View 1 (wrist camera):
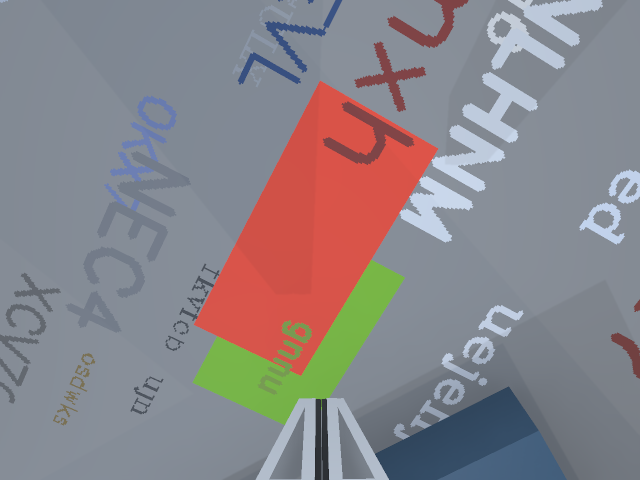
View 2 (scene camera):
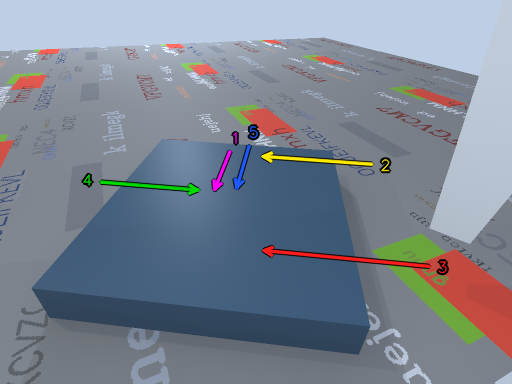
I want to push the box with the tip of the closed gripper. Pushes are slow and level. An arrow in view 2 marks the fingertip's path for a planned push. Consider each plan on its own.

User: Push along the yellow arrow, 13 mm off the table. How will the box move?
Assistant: It slides, and turns counterclockwise by about 25° (seen from above).

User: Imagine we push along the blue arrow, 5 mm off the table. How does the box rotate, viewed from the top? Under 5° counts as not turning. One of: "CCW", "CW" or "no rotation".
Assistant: no rotation
